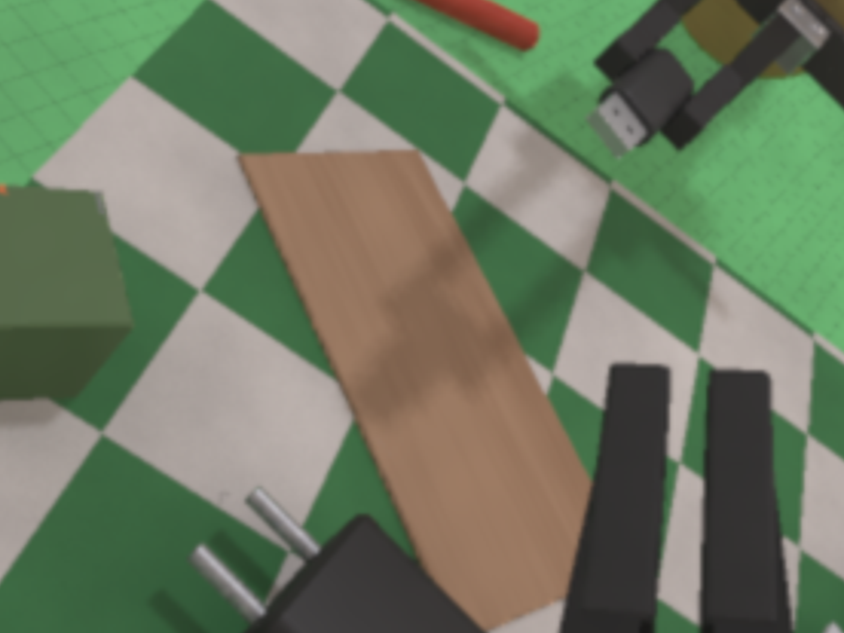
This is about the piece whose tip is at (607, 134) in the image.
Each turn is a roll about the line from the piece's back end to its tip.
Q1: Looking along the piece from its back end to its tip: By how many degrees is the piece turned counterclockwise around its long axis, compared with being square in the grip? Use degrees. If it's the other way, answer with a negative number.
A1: 7.7

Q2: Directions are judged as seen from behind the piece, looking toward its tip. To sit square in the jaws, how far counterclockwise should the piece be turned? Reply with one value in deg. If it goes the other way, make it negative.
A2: -7.7

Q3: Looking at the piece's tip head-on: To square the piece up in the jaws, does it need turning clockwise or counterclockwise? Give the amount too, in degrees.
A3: 7.7° counterclockwise
